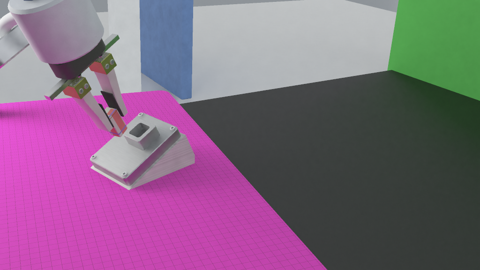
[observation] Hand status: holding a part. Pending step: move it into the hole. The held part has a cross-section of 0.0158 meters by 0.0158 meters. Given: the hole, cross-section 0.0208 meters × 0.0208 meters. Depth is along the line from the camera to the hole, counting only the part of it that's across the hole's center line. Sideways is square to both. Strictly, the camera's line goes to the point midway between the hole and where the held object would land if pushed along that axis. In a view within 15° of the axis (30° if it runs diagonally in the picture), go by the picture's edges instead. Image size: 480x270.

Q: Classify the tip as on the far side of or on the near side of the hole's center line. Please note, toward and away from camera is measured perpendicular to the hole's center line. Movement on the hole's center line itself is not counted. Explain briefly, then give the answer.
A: Tip at (119, 131), hole at (139, 130)
Gap along the axis ≈ 17.8 mm
Pushed straight in, it lands at (125, 142)
Its miss has a component of 4.1 px to the near side
Scale that way ≈ 0.5 px/mm
Offset = 4.1 / 0.5 = 8.2 mm
Final answer: near side
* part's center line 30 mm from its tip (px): (109, 114)
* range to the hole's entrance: 67.4 cm
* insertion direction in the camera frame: [0.26, 0.71, 0.66]
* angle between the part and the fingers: 4°
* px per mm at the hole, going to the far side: 0.5
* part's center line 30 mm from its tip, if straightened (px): (109, 113)
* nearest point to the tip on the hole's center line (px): (133, 119)
